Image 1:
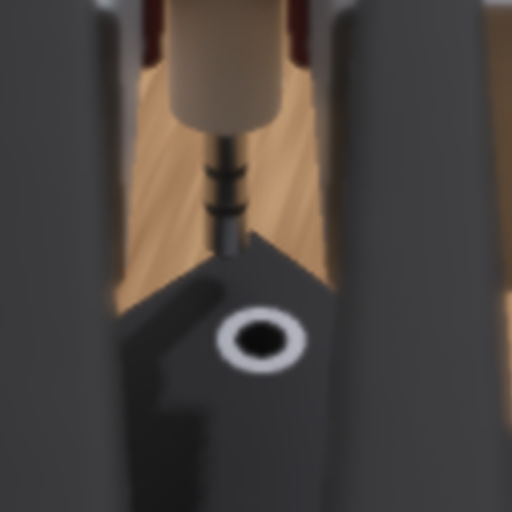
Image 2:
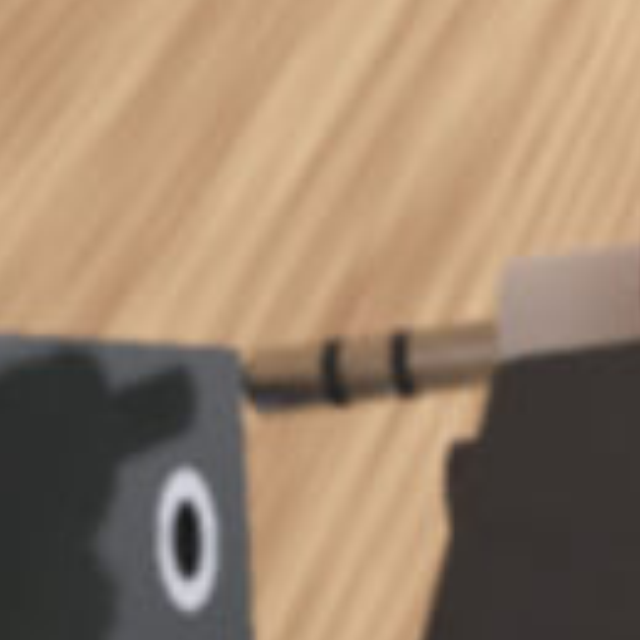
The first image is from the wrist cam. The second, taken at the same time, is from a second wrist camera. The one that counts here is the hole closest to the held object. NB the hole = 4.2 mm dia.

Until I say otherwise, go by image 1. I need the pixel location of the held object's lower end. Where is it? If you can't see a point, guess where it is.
(225,248)
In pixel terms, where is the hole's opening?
(261,339)
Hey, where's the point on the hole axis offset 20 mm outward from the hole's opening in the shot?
(263,136)
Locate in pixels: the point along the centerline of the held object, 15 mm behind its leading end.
(225,91)
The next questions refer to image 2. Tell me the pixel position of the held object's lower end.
(251,384)
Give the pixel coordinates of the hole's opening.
(186,539)
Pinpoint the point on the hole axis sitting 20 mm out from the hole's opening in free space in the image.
(579,513)
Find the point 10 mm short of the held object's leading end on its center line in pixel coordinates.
(444,359)
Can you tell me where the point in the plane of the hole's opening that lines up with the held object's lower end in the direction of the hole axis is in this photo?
(204,388)
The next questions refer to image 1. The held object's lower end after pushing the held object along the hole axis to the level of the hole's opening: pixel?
(225,272)
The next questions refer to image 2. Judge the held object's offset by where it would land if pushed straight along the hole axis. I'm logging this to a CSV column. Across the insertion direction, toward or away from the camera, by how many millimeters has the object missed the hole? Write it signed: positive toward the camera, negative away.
-3.2
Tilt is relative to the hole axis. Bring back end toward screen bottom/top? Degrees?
Toward screen bottom, 3°
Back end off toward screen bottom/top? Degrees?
Toward screen top, 3°
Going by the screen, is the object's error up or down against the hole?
The error is up on the screen.
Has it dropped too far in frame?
No
